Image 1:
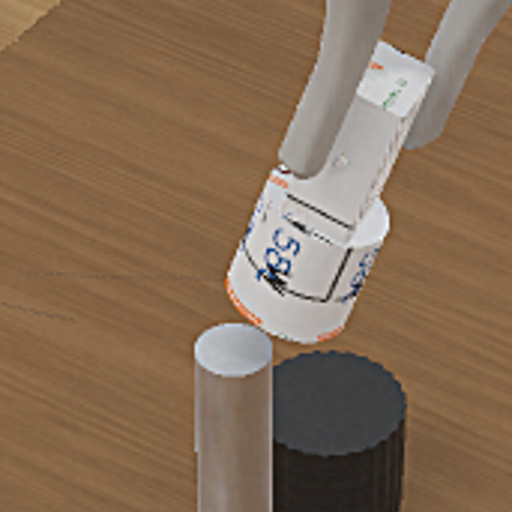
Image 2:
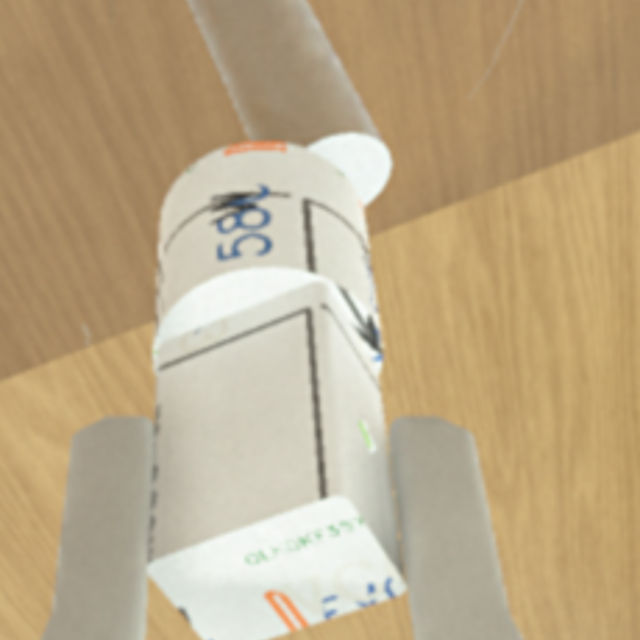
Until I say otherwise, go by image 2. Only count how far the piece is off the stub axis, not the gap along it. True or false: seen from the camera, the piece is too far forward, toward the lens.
True
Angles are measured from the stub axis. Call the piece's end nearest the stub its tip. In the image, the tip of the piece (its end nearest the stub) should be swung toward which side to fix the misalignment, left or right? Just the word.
left
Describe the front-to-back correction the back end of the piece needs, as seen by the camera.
Leaning away from the camera
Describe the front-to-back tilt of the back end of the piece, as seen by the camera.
Leaning toward the camera
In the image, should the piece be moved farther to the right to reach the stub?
Yes
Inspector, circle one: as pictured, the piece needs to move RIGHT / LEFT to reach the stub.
Right
